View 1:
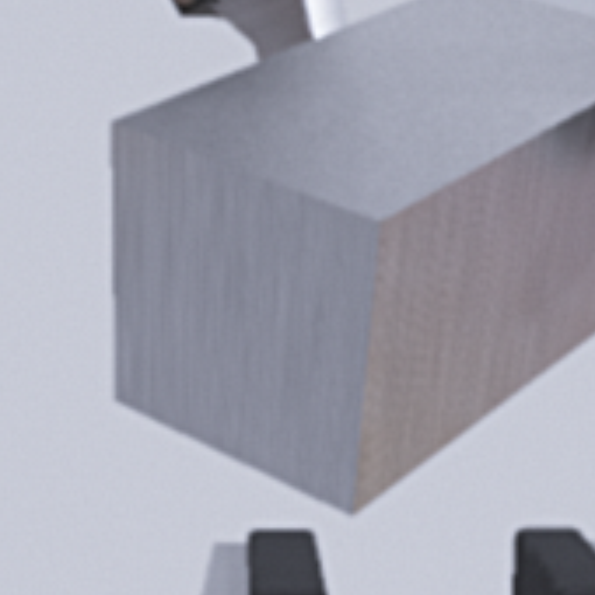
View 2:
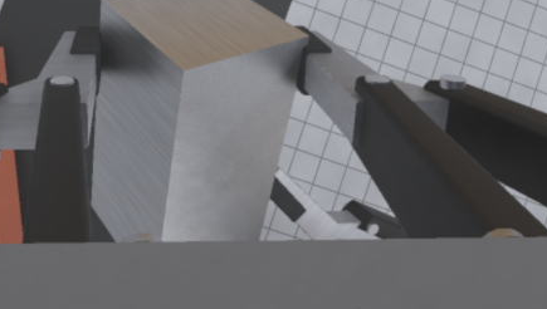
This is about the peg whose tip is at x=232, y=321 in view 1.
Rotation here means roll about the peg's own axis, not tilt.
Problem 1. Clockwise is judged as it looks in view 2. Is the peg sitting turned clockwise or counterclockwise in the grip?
Counterclockwise

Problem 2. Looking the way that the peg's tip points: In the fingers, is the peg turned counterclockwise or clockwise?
Counterclockwise
